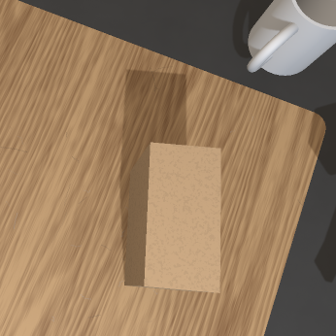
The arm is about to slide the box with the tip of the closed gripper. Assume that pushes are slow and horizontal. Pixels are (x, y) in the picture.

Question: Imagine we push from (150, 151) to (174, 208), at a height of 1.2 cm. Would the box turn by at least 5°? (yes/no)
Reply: yes
